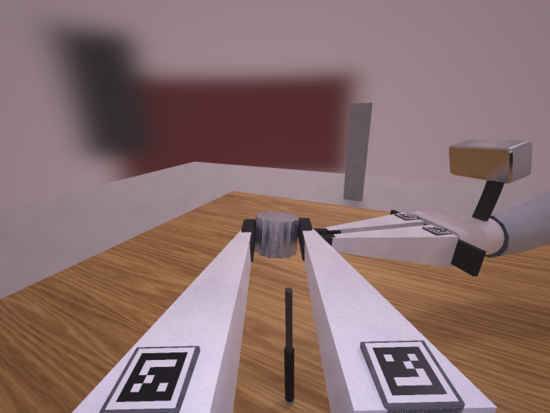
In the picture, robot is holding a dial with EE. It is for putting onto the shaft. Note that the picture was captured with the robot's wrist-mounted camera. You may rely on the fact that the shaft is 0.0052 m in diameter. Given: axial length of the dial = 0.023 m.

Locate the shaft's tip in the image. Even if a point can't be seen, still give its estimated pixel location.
(288, 289)

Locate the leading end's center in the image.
(275, 250)

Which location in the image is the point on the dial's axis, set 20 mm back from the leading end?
(277, 221)

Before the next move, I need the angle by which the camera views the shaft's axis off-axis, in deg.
52 degrees

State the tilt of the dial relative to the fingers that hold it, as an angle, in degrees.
99 degrees

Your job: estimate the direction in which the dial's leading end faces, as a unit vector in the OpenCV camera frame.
[-0.06, 0.97, 0.22]

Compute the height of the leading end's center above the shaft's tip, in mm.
29.4 mm

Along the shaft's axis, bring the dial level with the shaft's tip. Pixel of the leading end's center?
(276, 286)

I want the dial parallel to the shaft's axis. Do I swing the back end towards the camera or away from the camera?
towards

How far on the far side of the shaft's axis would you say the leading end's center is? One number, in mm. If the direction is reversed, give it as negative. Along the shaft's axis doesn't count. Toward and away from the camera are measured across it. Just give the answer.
4.0

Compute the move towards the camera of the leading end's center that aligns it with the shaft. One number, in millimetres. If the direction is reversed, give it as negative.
4.0
